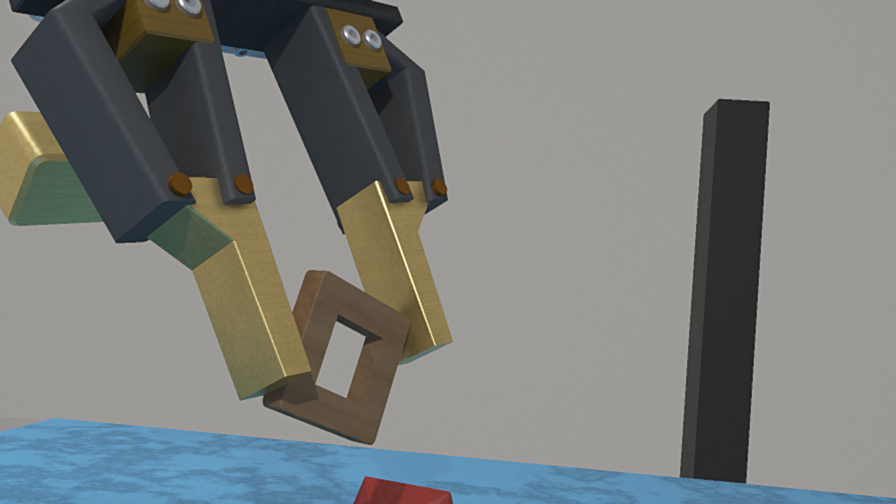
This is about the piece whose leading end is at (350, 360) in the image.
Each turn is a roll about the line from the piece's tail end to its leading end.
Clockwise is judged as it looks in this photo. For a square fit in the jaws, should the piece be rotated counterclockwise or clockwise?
Counterclockwise
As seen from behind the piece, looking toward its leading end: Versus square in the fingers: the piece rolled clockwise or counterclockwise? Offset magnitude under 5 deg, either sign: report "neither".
Counterclockwise
